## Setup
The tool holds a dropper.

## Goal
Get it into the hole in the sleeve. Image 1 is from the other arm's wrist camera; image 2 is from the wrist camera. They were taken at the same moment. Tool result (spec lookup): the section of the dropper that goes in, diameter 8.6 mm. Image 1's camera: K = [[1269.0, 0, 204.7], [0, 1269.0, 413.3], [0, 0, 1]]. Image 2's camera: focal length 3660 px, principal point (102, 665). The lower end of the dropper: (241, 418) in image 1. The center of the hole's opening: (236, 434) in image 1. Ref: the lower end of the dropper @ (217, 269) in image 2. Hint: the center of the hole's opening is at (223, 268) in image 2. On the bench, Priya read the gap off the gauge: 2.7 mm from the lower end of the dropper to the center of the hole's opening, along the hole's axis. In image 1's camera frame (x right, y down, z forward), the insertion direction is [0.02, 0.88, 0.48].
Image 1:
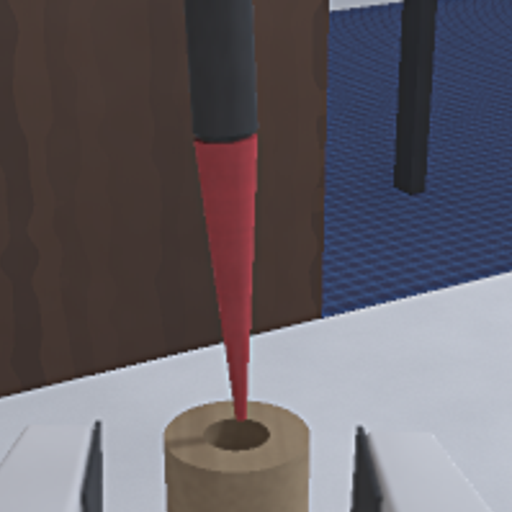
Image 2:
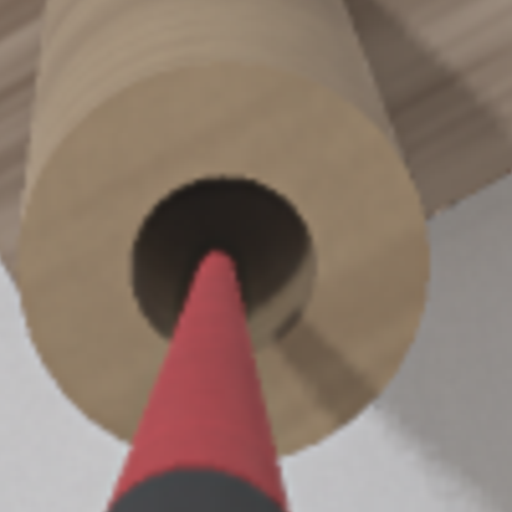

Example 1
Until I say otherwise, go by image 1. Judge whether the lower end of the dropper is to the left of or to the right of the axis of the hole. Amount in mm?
right, 0.7 mm

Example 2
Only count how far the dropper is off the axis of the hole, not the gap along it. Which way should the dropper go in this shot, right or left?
It should go left.
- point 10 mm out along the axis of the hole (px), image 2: (229, 312)
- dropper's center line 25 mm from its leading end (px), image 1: (232, 255)
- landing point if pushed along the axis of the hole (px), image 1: (241, 433)
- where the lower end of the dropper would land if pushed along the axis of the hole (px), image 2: (215, 257)

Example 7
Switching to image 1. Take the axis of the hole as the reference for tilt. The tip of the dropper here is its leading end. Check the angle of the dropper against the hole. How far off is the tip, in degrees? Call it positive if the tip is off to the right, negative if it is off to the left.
+2°

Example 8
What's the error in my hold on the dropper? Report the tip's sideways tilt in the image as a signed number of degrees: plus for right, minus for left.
2°
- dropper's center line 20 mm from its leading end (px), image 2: (208, 393)

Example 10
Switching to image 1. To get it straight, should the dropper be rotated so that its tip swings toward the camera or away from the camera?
Away from the camera
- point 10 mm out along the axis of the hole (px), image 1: (235, 374)

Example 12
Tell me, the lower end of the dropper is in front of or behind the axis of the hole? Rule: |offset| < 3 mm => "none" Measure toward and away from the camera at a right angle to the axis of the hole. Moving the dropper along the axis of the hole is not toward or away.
none

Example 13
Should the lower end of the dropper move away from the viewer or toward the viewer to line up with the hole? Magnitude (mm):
toward, 0.1 mm
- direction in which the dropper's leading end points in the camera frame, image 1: [0.06, 0.91, 0.41]

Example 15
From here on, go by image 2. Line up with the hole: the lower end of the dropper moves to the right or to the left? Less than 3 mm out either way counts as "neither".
neither
